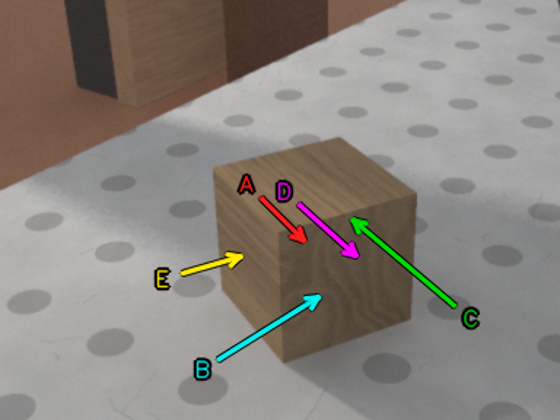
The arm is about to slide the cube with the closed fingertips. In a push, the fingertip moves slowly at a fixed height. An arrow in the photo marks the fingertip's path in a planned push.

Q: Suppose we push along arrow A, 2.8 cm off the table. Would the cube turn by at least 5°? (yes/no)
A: no
